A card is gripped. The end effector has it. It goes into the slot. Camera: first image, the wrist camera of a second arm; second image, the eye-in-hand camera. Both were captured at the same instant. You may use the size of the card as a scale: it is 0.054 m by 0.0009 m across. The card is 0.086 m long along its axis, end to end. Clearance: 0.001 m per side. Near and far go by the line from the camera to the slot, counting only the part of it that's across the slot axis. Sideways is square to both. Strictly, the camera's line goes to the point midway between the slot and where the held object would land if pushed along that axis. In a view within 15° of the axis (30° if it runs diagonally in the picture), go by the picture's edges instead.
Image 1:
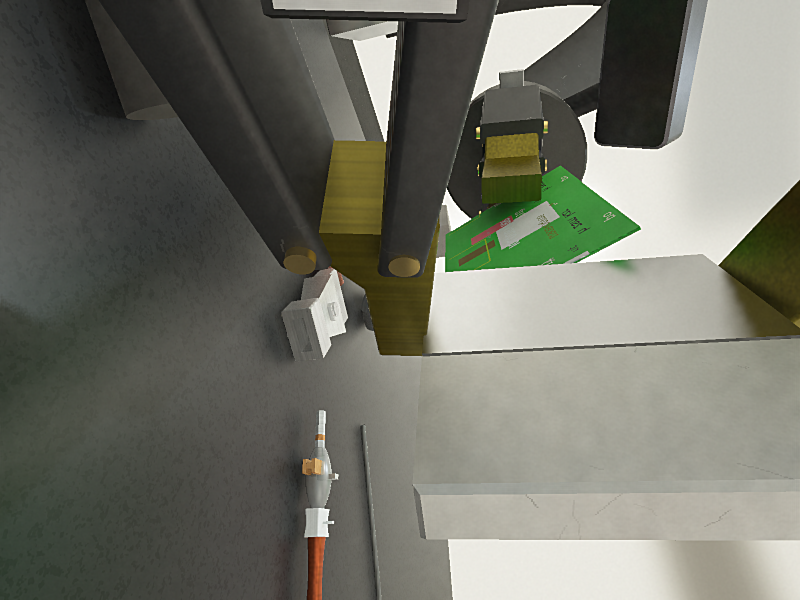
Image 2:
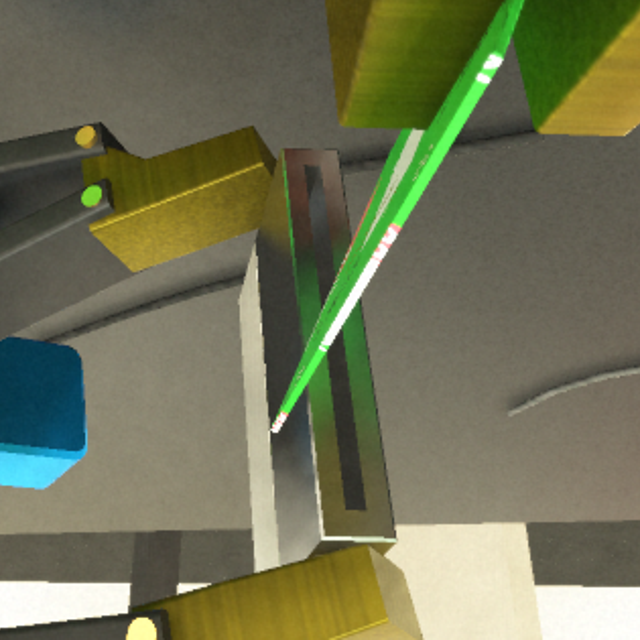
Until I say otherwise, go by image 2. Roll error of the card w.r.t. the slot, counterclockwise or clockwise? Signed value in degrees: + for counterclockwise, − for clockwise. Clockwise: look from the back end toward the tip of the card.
-27

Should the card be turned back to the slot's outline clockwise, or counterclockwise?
counterclockwise

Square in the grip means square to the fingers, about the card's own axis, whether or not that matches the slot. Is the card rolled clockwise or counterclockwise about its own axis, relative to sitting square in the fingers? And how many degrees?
Clockwise, 27°

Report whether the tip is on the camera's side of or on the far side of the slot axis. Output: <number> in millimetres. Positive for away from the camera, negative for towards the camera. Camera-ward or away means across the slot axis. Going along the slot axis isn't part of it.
+4.9

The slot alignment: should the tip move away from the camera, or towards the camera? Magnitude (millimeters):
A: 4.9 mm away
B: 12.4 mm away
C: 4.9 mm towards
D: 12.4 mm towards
C

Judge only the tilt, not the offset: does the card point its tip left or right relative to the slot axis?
Left

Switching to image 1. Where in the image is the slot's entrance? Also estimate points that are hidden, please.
[558, 282]

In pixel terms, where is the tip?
[535, 283]

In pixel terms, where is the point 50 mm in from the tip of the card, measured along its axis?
[511, 226]

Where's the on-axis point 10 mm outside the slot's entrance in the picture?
[550, 266]

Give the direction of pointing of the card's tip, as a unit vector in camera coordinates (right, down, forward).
[-0.09, 0.43, -0.90]

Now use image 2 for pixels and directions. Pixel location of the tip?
[338, 278]

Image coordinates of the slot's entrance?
[331, 316]

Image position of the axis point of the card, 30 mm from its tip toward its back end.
[392, 180]

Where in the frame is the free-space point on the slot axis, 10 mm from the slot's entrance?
[344, 288]

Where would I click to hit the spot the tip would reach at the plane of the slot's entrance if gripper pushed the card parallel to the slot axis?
[335, 287]

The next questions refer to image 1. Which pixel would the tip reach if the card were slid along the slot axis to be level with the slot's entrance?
[538, 288]
